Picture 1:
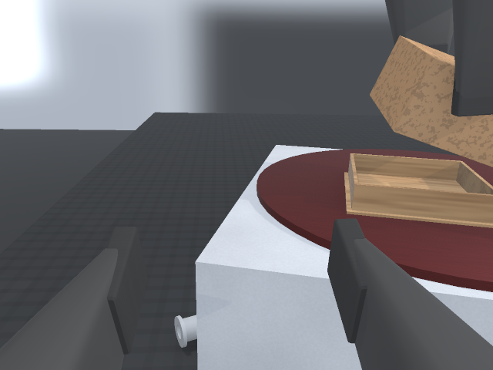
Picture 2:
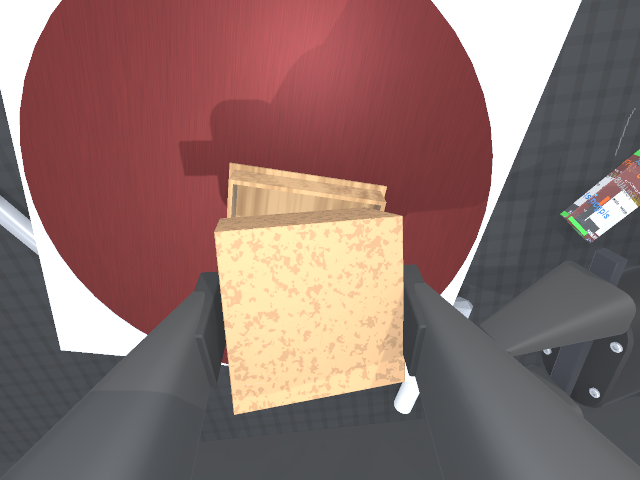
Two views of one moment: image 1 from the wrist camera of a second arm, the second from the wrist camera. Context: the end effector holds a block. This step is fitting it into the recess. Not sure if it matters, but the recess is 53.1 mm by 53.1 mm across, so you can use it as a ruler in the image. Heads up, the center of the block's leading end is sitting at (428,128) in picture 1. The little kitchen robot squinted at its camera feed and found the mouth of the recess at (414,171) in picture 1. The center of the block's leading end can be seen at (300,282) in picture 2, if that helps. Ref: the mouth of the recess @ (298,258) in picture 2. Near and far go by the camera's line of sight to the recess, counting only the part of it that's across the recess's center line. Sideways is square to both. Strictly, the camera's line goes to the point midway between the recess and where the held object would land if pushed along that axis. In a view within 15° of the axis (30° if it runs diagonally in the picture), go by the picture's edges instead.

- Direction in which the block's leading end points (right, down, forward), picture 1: [-0.32, 0.81, 0.49]
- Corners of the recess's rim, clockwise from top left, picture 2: (232,184), (381,205), (351,318), (226,304)
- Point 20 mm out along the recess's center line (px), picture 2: (297,289)
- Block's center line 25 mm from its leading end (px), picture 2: (315,308)
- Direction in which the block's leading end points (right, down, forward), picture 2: [-0.23, -0.16, 0.96]
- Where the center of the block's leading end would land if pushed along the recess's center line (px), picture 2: (301,252)
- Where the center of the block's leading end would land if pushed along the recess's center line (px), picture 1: (421,172)
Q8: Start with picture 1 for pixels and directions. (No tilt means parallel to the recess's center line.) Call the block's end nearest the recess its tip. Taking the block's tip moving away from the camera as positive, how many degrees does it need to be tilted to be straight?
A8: -4°
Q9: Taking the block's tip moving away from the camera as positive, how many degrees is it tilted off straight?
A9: 4°
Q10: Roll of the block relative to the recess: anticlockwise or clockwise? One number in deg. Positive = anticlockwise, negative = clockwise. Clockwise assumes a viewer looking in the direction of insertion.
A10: 10
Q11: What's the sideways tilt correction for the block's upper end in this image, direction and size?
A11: Left, 21°
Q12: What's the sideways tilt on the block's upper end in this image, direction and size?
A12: Right, 21°
